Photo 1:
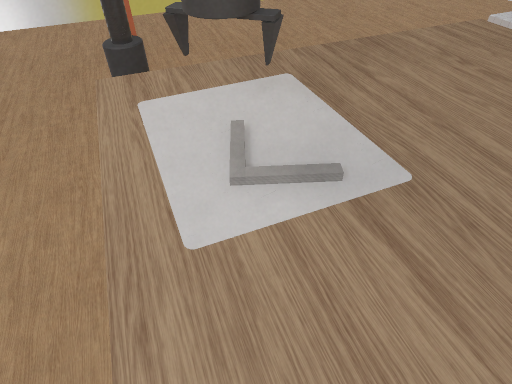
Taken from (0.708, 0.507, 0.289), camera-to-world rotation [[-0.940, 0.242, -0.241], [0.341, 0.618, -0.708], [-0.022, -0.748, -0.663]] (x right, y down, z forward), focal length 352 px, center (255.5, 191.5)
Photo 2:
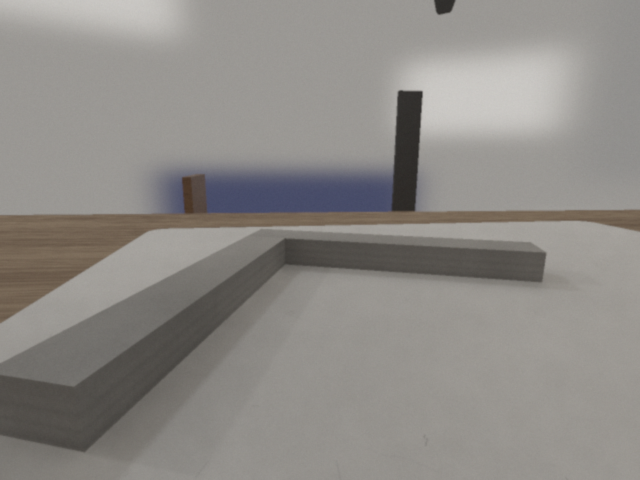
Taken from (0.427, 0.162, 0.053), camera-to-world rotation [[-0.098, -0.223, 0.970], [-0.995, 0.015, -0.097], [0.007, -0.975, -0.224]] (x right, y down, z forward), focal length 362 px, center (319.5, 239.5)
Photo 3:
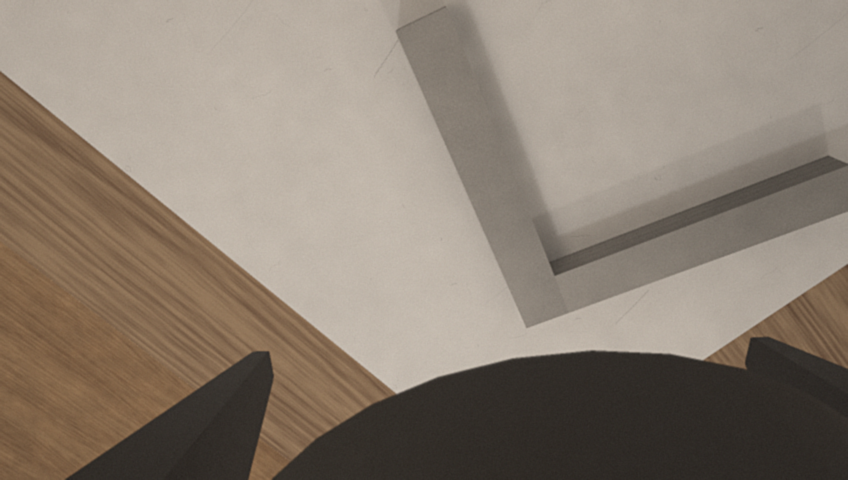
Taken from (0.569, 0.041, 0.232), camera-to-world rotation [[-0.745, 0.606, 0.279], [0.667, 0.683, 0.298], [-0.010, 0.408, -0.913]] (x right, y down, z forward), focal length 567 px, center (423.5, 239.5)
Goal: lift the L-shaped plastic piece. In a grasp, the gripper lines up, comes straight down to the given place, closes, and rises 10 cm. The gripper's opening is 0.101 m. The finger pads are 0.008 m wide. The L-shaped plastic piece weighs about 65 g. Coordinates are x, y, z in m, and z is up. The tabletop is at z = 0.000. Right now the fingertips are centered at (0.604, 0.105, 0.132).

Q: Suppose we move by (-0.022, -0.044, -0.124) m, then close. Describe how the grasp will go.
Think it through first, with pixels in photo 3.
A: Open fingertips: (306, 63) and (572, 52)
Their height above the table: 0.008 m
Way in: clear.
The fingers overlap it by 0.006 m from their tips.
Width at the pads: 0.025 m
Once gripped, the pads press on it about 20° from head-on.
Weight: about 65 g
Center of mass: (587, 207), 0.088 m horizontally from the middle of where it's gripped
That's more twist than the pads can resist.
Answer: It swings in the fingers, since they grip too far from its center of mass.

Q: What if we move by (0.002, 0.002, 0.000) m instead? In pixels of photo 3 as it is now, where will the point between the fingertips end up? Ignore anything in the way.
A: (505, 367)

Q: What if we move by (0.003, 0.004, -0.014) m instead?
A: (501, 339)
